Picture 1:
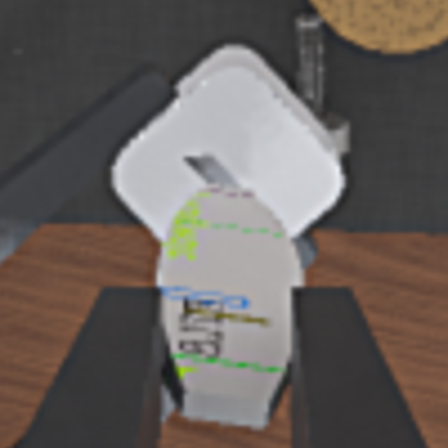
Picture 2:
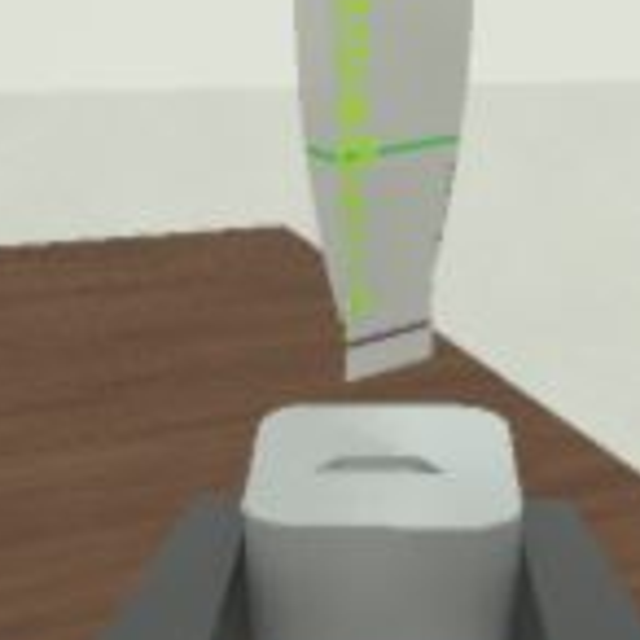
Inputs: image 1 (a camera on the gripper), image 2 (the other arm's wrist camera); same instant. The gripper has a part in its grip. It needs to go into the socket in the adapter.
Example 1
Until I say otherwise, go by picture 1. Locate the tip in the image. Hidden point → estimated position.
x=229, y=194
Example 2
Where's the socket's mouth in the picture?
x=221, y=181
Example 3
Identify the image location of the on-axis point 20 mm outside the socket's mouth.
x=219, y=218
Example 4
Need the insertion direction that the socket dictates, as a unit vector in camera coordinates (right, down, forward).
[0.01, -0.21, 0.98]
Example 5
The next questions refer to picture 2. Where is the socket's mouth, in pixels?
x=379, y=463
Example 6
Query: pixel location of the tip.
x=381, y=365
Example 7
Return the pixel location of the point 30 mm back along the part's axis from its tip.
x=384, y=98
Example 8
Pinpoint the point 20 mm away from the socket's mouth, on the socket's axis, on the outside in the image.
x=381, y=294
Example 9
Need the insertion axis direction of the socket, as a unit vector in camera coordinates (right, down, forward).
[-0.01, 0.95, 0.31]
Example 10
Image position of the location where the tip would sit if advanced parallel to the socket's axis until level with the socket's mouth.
x=380, y=456
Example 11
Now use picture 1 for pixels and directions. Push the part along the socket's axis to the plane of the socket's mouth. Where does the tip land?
x=229, y=174
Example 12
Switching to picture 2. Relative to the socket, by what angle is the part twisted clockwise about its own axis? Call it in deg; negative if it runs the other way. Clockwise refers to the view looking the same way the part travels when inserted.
-39.4
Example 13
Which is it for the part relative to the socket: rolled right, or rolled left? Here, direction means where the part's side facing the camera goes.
right
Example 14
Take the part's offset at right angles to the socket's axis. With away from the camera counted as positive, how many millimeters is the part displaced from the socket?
2 mm
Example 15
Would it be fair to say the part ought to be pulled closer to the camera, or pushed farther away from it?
pulled
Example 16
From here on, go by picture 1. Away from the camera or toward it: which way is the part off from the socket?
toward
